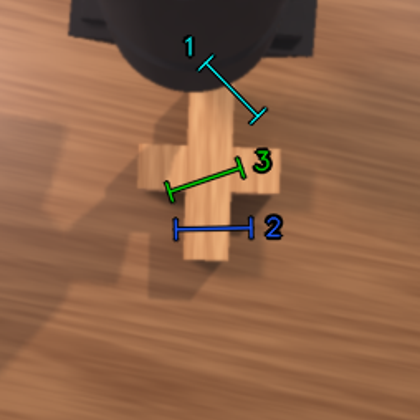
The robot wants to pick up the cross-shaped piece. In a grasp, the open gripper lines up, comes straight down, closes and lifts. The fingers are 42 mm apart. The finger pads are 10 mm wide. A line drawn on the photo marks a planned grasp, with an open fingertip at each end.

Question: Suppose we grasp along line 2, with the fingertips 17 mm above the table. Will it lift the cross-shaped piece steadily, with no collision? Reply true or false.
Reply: true
